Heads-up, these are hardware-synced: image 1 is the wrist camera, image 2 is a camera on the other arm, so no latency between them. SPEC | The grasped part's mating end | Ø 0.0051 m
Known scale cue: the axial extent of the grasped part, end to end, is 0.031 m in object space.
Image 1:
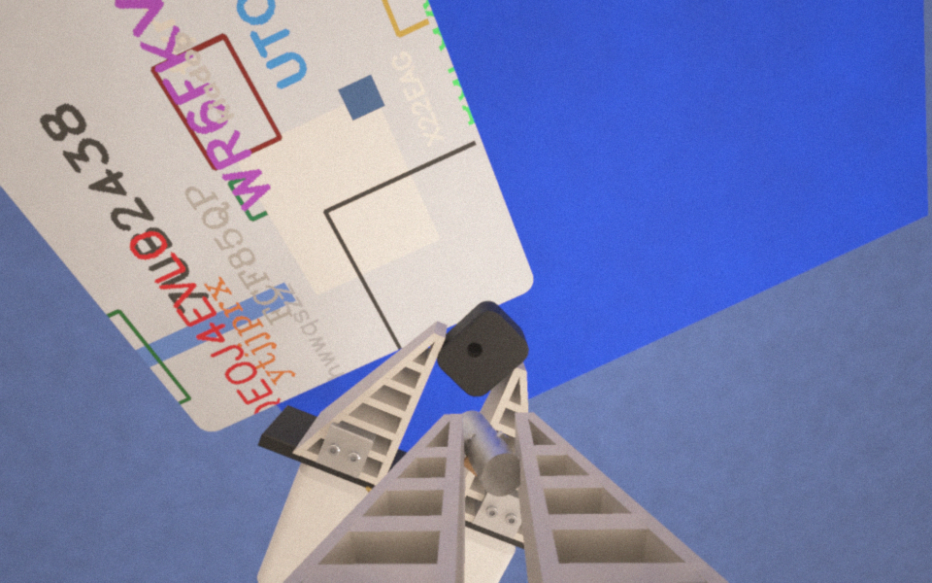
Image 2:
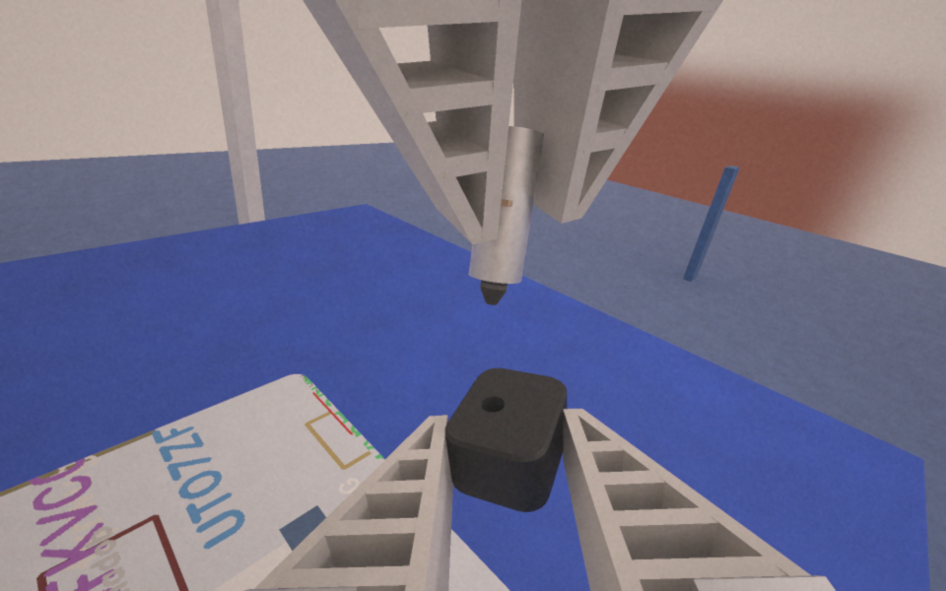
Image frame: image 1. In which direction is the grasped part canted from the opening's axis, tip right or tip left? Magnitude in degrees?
16° left
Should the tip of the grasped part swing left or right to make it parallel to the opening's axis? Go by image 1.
Right
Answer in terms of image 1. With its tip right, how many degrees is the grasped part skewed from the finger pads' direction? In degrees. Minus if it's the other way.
-17
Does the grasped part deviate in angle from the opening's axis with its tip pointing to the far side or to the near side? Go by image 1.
Far side
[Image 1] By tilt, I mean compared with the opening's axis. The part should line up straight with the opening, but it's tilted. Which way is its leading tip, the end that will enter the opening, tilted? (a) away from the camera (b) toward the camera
a
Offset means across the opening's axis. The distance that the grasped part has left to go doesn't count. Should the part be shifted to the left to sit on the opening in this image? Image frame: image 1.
No
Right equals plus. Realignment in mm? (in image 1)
2 mm
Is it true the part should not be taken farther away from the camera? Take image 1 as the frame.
Yes
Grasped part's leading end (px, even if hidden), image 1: (465, 420)
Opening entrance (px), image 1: (474, 350)
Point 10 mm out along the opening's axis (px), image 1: (474, 360)
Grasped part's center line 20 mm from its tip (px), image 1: (487, 452)
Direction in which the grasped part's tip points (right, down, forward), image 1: [-0.24, -0.08, 0.97]
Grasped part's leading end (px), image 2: (491, 303)
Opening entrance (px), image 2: (493, 404)
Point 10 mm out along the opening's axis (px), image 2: (490, 370)
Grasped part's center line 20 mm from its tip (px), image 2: (506, 196)
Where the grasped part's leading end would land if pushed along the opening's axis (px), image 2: (501, 433)
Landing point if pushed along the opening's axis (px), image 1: (467, 374)
